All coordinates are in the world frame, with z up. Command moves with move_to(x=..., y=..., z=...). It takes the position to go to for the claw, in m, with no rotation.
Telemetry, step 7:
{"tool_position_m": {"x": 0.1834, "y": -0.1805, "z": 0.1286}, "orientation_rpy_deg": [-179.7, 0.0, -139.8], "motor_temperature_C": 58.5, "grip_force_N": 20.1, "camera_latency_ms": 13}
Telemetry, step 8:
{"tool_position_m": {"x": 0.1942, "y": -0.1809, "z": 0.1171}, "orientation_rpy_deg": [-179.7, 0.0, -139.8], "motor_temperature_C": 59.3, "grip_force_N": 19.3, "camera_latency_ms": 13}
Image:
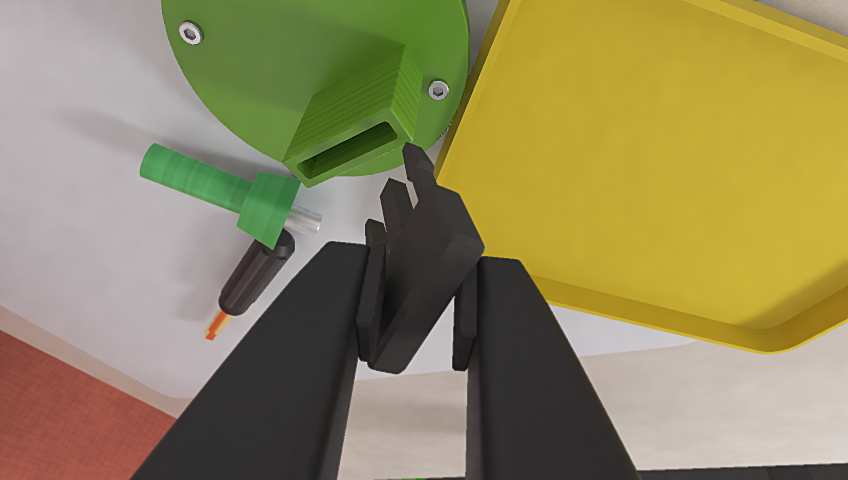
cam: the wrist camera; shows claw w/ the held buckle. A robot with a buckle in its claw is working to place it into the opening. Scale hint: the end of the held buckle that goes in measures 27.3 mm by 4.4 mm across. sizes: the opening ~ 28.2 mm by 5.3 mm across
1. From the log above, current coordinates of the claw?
{"x": 0.1942, "y": -0.1809, "z": 0.1171}
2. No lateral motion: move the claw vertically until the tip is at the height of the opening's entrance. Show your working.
Now at {"x": 0.1942, "y": -0.1809, "z": 0.1171}
Move by {"x": 0.0000, "y": 0.0000, "z": -0.0064}
x: 0.1942 + 0.0000 = 0.1942
y: -0.1809 + 0.0000 = -0.1809
z: 0.1171 - 0.0064 = 0.1107
Answer: move_to(x=0.1942, y=-0.1809, z=0.1107)
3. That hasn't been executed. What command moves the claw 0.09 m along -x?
move_to(x=0.1042, y=-0.1809, z=0.1171)
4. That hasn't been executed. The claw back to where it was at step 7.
move_to(x=0.1834, y=-0.1805, z=0.1286)
